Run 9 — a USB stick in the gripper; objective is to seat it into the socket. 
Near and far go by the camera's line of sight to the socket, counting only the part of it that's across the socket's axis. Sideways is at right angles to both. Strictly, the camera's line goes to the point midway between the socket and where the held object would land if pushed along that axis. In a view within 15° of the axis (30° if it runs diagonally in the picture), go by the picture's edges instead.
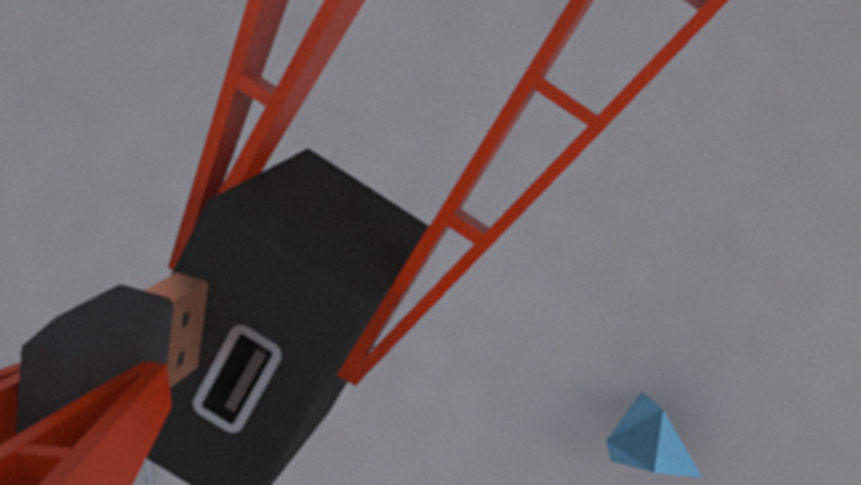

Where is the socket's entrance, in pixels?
(236, 379)
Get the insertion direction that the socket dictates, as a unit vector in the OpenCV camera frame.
[0.12, -0.36, 0.92]
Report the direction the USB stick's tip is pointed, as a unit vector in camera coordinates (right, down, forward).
[0.15, -0.35, 0.93]
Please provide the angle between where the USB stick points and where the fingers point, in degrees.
2
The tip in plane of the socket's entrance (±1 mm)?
Yes
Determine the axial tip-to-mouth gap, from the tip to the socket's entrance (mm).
0
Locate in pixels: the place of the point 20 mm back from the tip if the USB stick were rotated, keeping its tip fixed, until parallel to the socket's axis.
(110, 376)
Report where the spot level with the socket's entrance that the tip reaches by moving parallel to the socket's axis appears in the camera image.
(187, 319)
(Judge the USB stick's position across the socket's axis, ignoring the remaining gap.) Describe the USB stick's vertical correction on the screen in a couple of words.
Move it down
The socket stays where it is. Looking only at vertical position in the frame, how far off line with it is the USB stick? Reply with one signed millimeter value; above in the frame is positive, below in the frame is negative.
+10 mm
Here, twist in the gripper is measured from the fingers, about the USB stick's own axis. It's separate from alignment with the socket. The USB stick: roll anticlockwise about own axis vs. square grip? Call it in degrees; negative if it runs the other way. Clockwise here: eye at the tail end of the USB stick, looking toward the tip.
-11
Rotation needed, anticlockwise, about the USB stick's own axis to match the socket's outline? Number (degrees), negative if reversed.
-19
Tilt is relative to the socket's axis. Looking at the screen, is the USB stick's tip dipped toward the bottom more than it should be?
Yes
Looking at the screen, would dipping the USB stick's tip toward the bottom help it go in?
No
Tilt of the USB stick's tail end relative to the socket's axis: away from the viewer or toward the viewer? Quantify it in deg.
1° away
